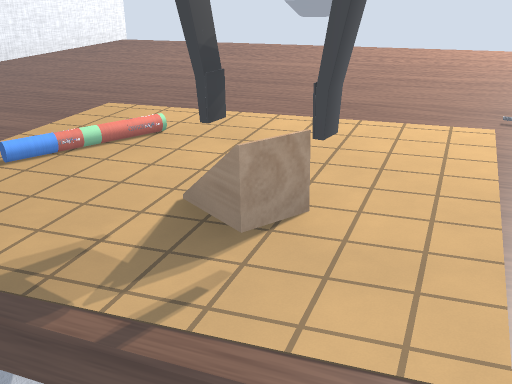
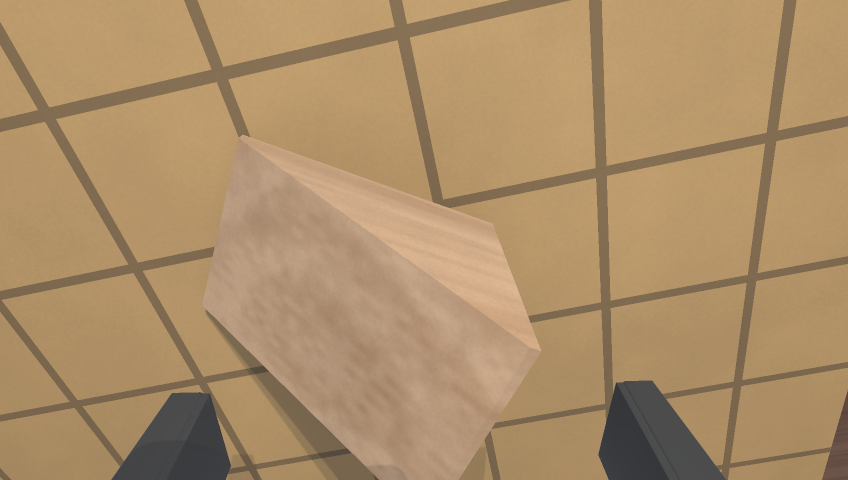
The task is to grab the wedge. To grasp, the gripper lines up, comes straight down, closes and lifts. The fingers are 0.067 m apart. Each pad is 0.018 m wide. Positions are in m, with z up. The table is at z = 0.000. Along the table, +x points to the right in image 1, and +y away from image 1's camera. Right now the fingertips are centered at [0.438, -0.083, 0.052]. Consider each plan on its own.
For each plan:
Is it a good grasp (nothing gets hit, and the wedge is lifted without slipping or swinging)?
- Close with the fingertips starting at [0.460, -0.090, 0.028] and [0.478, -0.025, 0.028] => No.
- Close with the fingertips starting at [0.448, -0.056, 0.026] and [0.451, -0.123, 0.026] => No.
